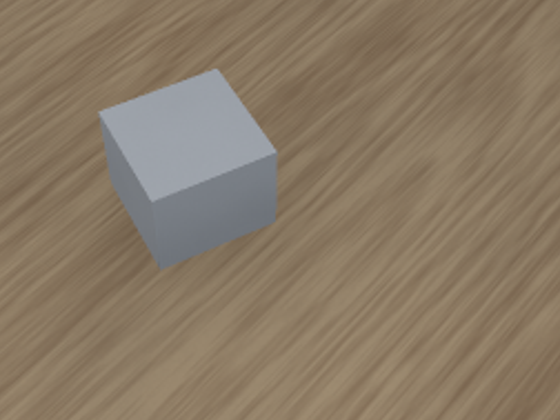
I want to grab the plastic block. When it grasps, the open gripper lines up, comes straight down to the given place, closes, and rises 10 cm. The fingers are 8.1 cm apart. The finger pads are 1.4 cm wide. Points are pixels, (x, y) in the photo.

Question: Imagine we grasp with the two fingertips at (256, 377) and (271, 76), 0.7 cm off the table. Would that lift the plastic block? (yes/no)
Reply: no
